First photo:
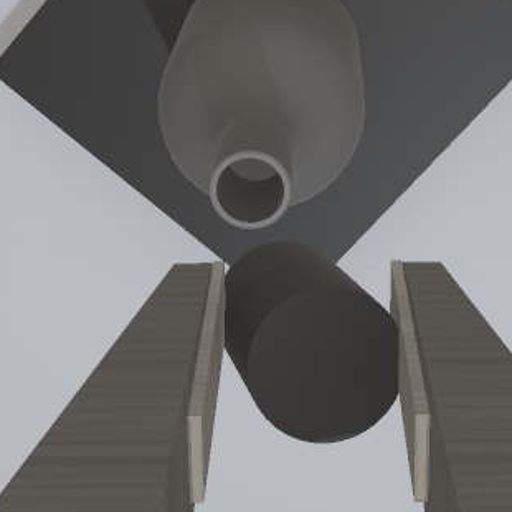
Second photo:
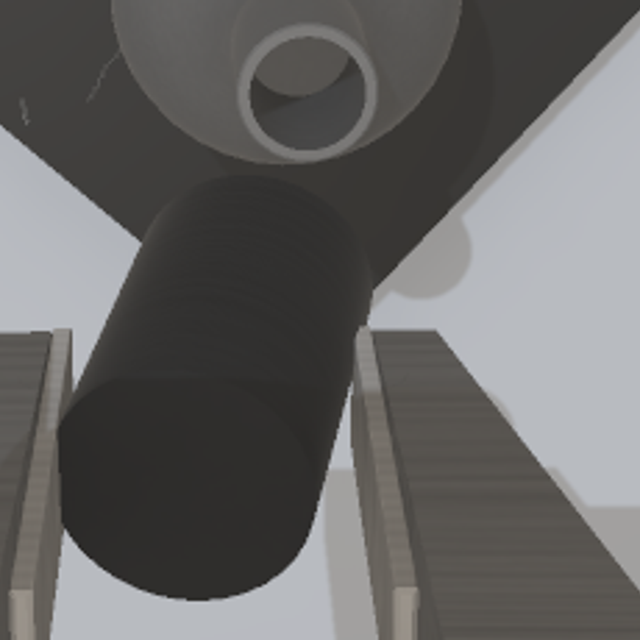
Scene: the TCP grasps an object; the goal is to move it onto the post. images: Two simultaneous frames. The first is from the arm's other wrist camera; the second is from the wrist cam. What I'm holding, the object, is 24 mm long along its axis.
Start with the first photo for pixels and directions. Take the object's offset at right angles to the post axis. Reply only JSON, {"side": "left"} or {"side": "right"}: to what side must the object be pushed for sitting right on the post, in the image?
{"side": "left"}
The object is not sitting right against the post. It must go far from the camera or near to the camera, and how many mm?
Far from the camera, by 1.8 mm.
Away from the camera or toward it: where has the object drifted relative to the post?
Toward it
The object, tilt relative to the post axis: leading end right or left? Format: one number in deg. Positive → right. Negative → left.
-10
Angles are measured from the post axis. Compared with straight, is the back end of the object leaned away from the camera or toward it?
Toward the camera
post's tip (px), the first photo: [250, 190]
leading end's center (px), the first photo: [282, 309]
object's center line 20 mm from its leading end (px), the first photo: [319, 355]
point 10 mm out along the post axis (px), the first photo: [246, 215]
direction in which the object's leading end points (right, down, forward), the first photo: [-0.18, -0.18, 0.97]
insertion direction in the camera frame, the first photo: [0.01, -0.36, 0.93]
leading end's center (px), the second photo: [255, 279]
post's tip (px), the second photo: [307, 94]
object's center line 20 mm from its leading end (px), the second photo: [193, 453]
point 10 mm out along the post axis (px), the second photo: [314, 126]
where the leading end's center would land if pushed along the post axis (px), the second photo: [239, 110]
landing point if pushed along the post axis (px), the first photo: [289, 181]
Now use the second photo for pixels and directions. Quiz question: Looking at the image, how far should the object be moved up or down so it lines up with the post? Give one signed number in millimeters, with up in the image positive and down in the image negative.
+1.3 mm
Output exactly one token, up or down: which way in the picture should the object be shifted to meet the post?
up
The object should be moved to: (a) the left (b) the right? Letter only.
b
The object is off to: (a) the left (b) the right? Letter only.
a
